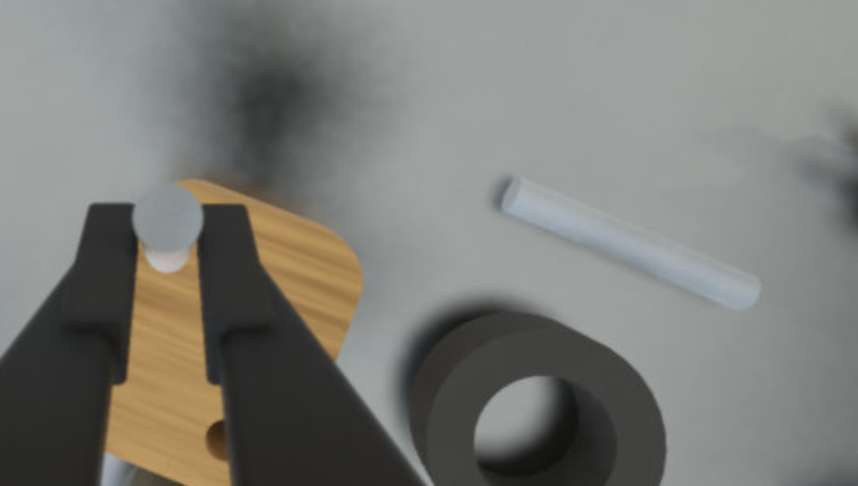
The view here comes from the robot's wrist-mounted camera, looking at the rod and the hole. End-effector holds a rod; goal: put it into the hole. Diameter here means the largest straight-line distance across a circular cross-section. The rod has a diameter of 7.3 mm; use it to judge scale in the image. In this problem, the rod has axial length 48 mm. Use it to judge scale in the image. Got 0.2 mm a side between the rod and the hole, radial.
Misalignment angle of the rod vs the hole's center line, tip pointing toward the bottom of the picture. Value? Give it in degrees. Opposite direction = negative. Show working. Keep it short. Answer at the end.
Tip at (167, 250)
30 mm back along its center line: (167, 233)
If it were straight, that would be at (142, 276)
The difference has a component of 42.9 px toward the top of the picture
At about 7.95 px/mm, that's 42.9 / 7.95 = 5.4 mm
Its back end leans asin(5.4 / 30) = 10° that way, so its tip points toward the bottom of the picture
Answer: 10
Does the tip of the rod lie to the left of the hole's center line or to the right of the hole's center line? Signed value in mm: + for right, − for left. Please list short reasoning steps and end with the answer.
Tip at (167, 250), hole at (226, 440)
Gap along the axis ≈ 11.9 mm
Pushed straight in, it lands at (174, 242)
Its miss has a component of 51.6 px left
Scale that way ≈ 5.61 px/mm
Offset = 51.6 / 5.61 = 9.2 mm
Answer: -9.2
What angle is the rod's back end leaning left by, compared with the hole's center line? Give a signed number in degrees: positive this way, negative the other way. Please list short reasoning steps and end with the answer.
Tip at (167, 250)
30 mm back along its center line: (167, 233)
If it were straight, that would be at (142, 276)
The difference has a component of 24.2 px right
At about 7.9 px/mm, that's 24.2 / 7.9 = 3.1 mm
Its back end leans asin(3.1 / 30) = 6° that way, so its tip points left
Answer: -6
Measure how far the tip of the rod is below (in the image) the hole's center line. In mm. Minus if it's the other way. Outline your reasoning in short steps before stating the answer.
Tip at (167, 250), hole at (226, 440)
Gap along the axis ≈ 11.9 mm
Pushed straight in, it lands at (174, 242)
Its miss has a component of 196.7 px toward the top of the picture
Scale that way ≈ 5.61 px/mm
Offset = 196.7 / 5.61 = 35.1 mm
Answer: -35.1
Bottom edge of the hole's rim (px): (226, 461)
